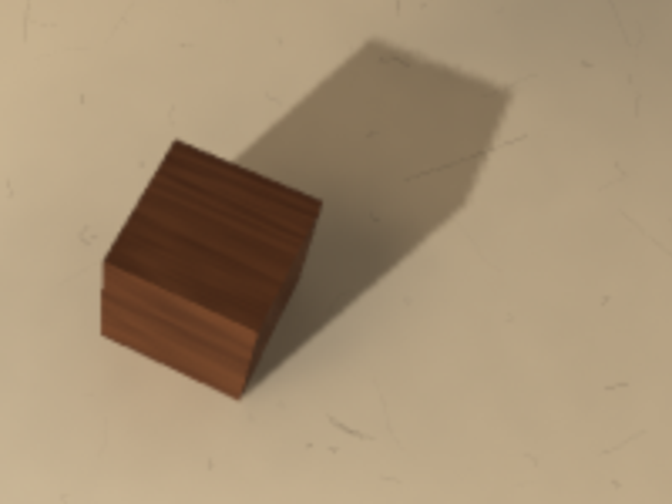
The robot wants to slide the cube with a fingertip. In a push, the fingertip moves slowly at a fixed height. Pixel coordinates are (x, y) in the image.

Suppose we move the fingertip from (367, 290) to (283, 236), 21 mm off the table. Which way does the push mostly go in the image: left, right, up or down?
left

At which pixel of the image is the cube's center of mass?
(207, 270)

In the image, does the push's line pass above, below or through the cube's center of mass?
Above it

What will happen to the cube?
It slides, and turns counterclockwise by about 15° (seen from above).
